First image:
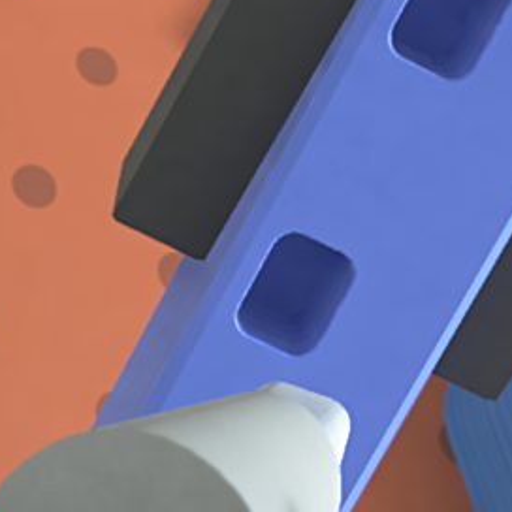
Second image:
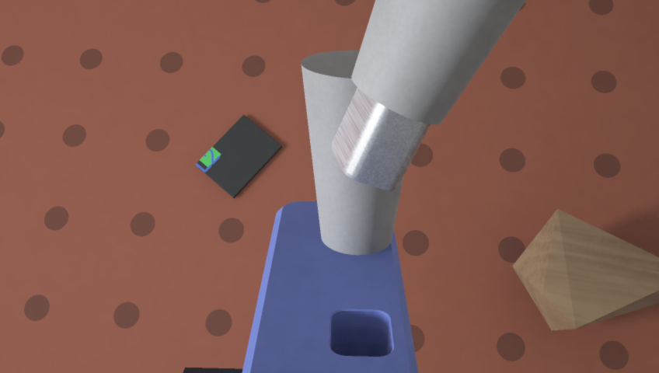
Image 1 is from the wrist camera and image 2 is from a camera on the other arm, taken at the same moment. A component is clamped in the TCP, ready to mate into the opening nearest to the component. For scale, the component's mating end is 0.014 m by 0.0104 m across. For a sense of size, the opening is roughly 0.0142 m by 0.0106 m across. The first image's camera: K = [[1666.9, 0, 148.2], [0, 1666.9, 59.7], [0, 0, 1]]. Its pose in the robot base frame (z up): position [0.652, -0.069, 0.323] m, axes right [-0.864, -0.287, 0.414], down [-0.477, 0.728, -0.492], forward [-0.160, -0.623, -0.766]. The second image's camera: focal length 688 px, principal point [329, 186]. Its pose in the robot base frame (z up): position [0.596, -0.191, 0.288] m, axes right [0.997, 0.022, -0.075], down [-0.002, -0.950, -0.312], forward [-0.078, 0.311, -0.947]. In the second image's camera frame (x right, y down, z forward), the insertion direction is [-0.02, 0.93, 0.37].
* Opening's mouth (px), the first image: [295, 295]
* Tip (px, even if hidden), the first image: [291, 452]
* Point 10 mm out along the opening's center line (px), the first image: [303, 327]
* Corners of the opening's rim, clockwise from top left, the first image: [284, 225], [363, 264], [306, 364], [228, 326]
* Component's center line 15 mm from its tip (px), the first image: [253, 490]
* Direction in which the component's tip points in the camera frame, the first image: [0.32, -0.01, 0.95]
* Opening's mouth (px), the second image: [360, 331]
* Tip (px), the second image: [362, 167]
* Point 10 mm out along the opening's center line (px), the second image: [362, 281]
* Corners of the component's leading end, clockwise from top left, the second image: [329, 143], [377, 158], [398, 194], [345, 177]
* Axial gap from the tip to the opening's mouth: 28.3 mm
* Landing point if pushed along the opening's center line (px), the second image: [357, 309]
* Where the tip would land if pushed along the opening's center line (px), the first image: [271, 347]
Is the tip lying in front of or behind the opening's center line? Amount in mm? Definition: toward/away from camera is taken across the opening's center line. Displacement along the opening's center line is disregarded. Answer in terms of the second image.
Behind, 7.1 mm
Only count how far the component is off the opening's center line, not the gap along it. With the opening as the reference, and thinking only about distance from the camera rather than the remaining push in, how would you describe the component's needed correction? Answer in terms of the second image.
Closer to the camera
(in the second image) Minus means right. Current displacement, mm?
0.8 mm
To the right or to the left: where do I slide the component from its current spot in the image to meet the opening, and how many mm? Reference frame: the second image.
To the right, 0.8 mm
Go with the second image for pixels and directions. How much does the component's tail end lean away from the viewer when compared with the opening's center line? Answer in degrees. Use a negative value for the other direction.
-0.6
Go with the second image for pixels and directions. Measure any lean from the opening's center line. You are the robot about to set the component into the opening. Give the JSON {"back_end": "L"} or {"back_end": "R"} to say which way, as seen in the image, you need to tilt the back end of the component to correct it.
{"back_end": "L"}
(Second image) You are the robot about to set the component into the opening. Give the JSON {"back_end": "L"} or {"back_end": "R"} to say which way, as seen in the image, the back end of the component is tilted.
{"back_end": "R"}
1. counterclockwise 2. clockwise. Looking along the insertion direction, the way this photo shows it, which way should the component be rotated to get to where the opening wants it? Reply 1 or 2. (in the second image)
2
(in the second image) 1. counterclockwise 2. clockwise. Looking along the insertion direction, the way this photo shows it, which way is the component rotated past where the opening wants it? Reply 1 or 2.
1
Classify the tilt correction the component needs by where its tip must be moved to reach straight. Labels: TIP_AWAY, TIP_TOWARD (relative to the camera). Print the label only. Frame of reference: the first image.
TIP_TOWARD
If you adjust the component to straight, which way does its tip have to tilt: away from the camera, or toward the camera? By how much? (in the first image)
Toward the camera, 15.9 degrees
